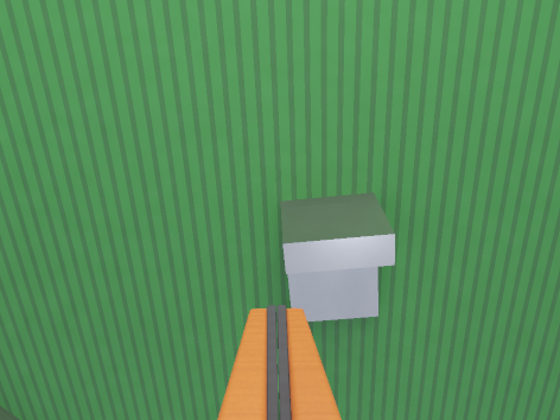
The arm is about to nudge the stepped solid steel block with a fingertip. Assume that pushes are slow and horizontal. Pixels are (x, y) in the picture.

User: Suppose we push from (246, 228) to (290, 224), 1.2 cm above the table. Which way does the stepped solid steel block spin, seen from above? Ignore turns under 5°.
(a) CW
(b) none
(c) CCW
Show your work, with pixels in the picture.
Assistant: In the picture, it goes mostly right.
The center of mass is at (332, 249).
The push's line passes above the center of mass.
Pushing right, above the center of mass, turns it clockwise.
Answer: a
